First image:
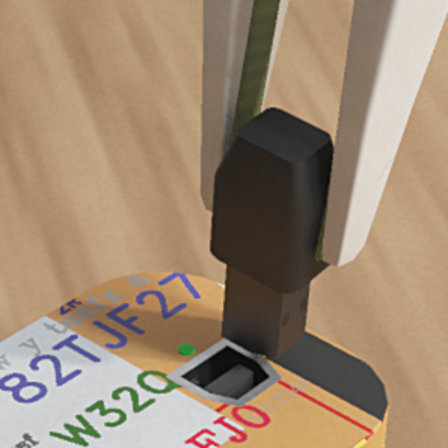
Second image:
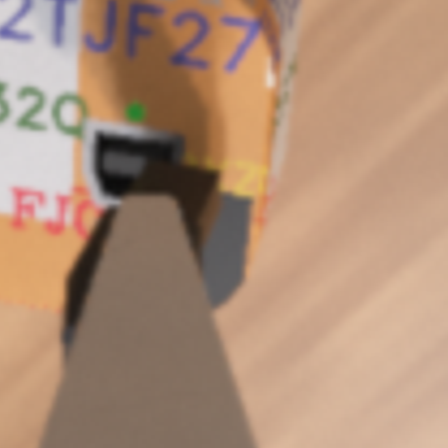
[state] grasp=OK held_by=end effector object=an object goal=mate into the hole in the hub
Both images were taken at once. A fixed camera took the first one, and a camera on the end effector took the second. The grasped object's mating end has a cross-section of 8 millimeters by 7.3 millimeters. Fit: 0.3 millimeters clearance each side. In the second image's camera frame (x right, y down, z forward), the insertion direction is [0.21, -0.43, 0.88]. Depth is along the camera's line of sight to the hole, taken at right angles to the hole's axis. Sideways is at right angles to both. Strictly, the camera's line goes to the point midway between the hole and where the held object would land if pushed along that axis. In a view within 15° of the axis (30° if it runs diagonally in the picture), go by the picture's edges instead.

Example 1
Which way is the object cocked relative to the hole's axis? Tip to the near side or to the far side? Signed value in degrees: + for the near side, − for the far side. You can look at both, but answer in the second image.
+5.3
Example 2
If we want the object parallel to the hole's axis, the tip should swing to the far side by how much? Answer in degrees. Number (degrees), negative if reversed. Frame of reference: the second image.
+5.3
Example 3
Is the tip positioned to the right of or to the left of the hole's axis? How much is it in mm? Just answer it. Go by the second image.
6.0 mm right
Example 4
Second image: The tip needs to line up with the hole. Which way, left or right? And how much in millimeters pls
6.0 mm left
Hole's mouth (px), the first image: (228, 374)
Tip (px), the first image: (265, 334)
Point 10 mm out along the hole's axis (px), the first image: (231, 305)
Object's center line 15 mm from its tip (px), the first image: (275, 235)
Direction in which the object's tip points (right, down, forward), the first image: [-0.08, 0.72, 0.69]
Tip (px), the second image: (185, 193)
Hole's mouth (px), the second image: (131, 169)
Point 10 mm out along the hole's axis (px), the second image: (109, 216)
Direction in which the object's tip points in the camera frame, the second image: [0.27, -0.49, 0.83]
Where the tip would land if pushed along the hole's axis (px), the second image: (190, 181)
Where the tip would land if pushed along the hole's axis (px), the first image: (264, 352)
